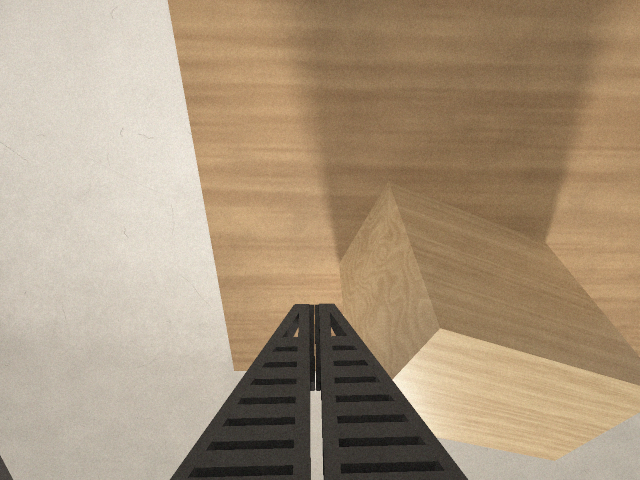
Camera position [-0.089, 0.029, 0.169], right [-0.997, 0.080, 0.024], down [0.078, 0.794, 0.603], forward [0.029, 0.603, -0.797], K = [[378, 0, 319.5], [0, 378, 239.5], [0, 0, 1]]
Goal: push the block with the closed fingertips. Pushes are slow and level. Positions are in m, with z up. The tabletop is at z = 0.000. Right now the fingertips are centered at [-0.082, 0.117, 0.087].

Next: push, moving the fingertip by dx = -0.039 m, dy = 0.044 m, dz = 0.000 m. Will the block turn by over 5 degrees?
Yes

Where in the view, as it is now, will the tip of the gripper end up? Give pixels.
[425, 381]

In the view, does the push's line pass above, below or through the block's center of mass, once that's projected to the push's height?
Below it
